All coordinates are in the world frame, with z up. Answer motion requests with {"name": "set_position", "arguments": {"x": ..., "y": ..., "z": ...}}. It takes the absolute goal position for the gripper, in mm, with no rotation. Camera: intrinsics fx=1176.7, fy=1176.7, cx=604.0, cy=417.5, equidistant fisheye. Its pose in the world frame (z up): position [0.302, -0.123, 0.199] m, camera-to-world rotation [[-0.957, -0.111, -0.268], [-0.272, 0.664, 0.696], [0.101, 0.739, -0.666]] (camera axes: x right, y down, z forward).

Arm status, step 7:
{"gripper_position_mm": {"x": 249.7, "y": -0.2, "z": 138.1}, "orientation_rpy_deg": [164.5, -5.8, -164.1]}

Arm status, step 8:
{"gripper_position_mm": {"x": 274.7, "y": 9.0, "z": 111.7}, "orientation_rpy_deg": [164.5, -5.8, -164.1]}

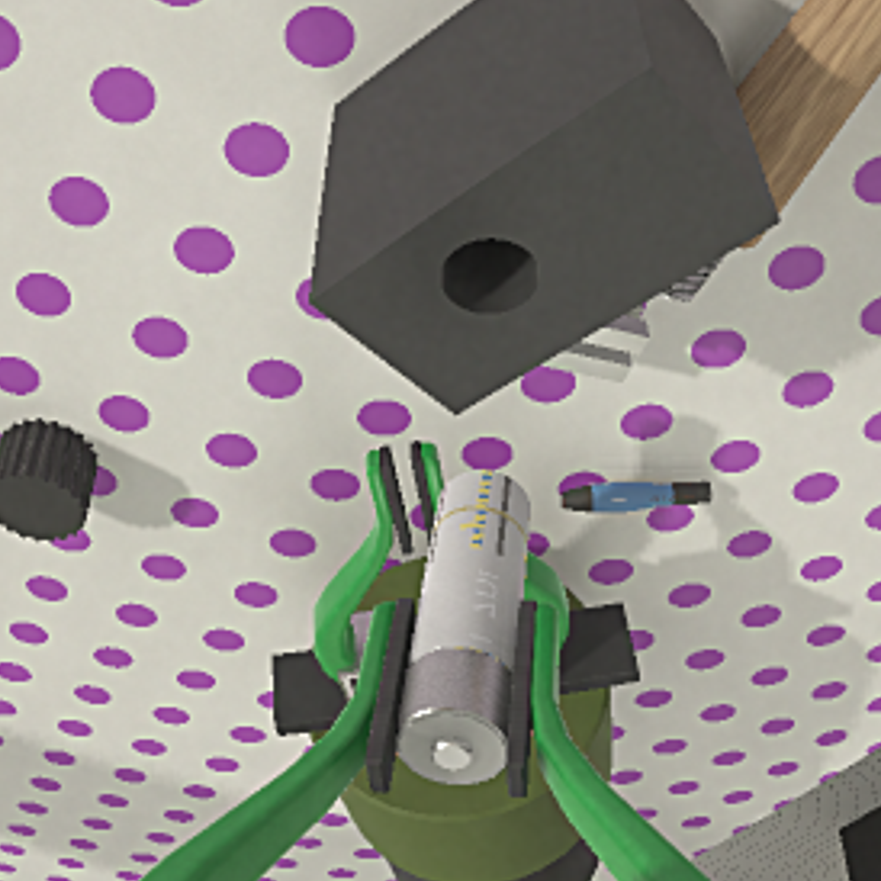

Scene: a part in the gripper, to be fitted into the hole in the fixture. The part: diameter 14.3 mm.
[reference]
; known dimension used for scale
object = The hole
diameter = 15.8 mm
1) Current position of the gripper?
{"x": 274.7, "y": 9.0, "z": 111.7}
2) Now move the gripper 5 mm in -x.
{"name": "set_position", "arguments": {"x": 269.7, "y": 9.0, "z": 111.7}}
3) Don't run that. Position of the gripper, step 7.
{"x": 249.7, "y": -0.2, "z": 138.1}
